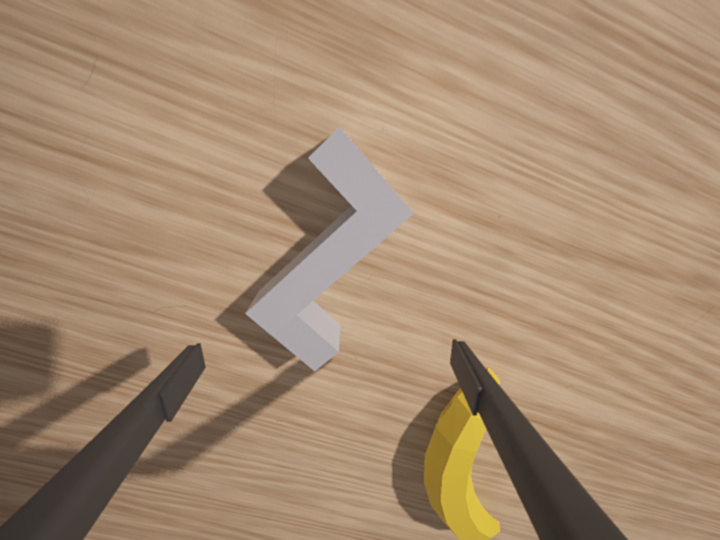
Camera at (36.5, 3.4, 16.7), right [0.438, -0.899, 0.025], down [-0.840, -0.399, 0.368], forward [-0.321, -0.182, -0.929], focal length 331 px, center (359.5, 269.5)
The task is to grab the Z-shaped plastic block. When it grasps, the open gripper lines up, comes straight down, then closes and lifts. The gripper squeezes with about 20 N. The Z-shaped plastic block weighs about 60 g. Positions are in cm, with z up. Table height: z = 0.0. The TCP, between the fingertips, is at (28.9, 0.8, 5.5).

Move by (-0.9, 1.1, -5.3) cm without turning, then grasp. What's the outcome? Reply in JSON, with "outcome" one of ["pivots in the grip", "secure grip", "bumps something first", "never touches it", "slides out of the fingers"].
{"outcome": "secure grip"}
